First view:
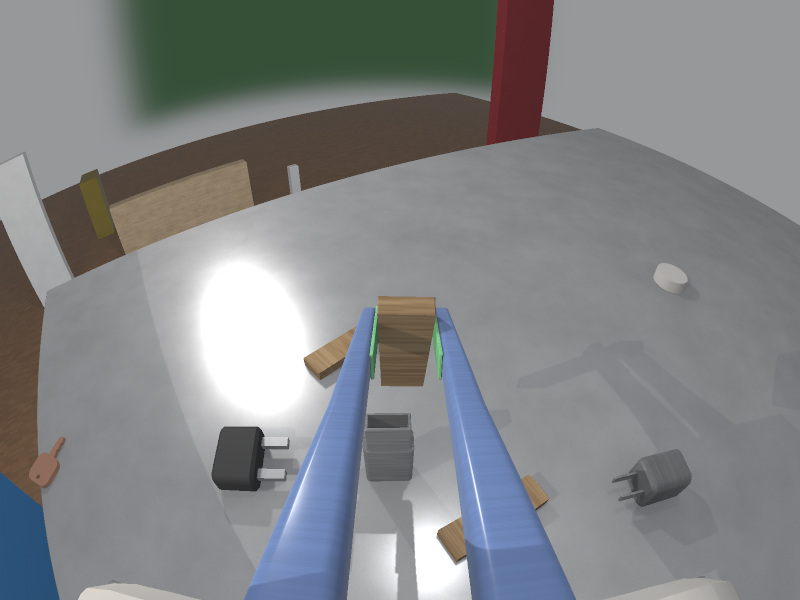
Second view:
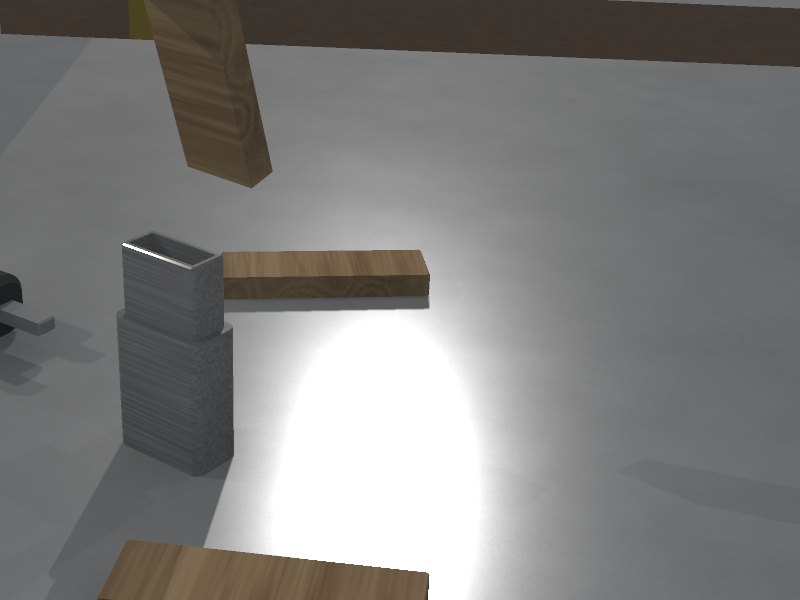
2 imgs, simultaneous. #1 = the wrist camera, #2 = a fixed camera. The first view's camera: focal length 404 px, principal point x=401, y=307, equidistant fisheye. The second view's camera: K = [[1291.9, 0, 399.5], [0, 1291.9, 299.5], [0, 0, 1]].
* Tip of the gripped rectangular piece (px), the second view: x=230, y=170
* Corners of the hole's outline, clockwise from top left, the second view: x=128, y=242, x=152, y=232, x=216, y=255, x=192, y=265
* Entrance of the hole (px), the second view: x=172, y=248
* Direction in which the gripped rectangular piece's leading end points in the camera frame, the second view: [0.12, 0.77, 0.63]
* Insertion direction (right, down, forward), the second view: [-0.05, 0.90, 0.43]
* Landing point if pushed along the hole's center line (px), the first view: x=401, y=401
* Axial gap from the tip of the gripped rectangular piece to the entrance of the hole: 17.4 mm
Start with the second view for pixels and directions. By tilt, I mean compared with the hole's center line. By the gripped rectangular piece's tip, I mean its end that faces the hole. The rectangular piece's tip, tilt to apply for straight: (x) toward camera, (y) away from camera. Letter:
x
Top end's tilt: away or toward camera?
toward
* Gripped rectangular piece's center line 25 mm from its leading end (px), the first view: x=403, y=356
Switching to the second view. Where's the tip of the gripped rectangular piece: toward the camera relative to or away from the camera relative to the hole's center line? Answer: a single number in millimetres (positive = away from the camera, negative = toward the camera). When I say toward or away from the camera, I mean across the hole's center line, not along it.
4.0
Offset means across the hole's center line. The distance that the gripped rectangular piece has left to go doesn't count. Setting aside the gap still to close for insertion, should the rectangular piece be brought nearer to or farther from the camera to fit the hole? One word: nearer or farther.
nearer
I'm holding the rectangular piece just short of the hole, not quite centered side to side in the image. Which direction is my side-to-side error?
Rightward.
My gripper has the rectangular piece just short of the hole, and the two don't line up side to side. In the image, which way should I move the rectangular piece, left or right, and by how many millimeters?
Left, 13.4 mm
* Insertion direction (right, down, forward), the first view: [-0.01, 0.77, 0.64]
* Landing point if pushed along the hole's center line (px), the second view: x=230, y=241
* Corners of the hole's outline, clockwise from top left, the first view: x=367, y=415, x=408, y=414, x=408, y=427, x=367, y=427
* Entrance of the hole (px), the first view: x=387, y=421
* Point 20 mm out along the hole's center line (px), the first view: x=387, y=396
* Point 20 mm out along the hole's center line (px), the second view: x=169, y=165
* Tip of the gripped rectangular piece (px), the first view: x=402, y=379
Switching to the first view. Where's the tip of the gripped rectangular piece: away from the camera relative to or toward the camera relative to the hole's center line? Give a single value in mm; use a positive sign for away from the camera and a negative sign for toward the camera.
12.2
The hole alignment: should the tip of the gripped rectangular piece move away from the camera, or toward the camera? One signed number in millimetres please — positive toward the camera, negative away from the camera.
12.2
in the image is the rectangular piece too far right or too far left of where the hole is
too far right
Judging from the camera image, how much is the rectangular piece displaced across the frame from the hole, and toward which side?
6.9 mm toward the right
